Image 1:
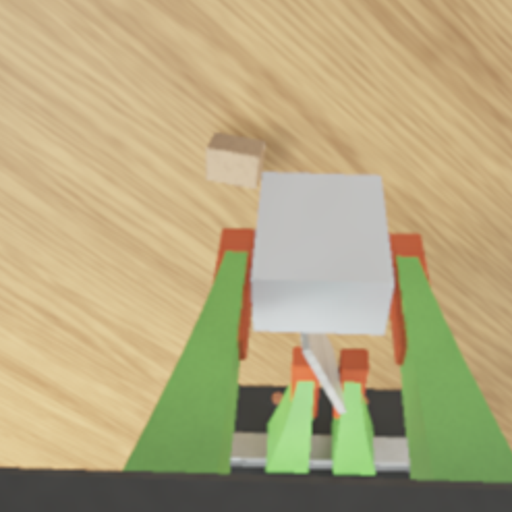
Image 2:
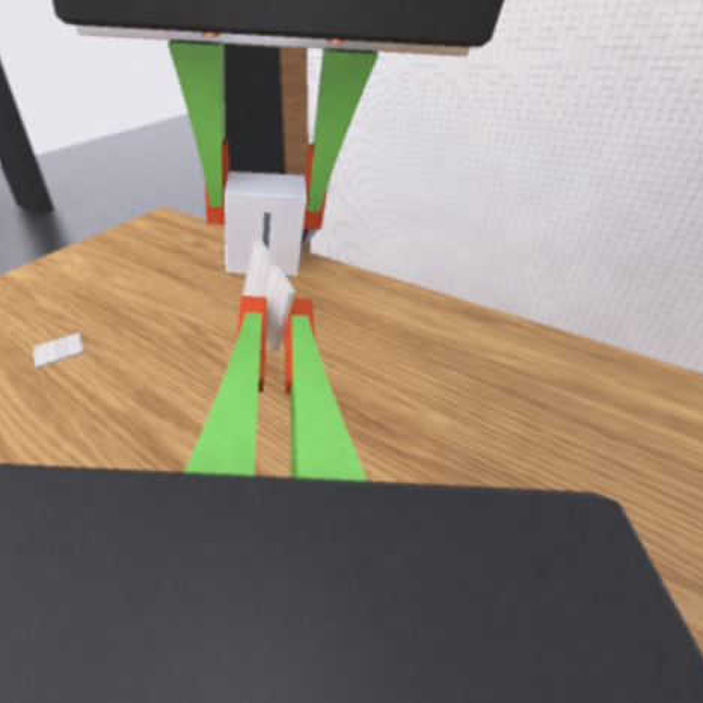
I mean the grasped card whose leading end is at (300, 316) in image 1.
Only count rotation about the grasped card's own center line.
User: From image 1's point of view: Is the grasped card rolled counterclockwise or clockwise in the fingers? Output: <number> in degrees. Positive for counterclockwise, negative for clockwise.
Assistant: 8
